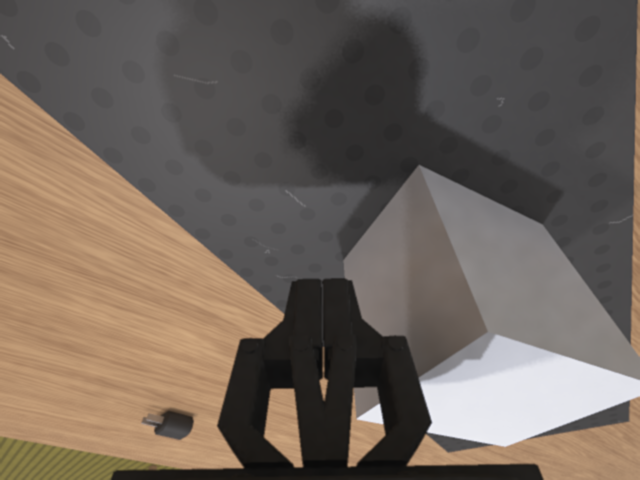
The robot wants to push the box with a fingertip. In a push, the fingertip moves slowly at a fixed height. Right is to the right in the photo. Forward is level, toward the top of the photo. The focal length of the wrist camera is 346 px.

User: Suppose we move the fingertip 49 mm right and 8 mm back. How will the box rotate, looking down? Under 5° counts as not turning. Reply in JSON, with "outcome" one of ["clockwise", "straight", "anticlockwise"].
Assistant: {"outcome": "clockwise"}

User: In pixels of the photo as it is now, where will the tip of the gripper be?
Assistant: (447, 308)

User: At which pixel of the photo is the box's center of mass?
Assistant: (462, 308)

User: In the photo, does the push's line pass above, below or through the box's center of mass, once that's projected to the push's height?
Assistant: Above it

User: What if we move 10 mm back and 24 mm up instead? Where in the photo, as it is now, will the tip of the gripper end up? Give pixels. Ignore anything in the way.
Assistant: (323, 370)

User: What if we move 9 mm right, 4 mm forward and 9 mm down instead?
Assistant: (346, 272)

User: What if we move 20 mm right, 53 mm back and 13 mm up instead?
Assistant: (366, 391)
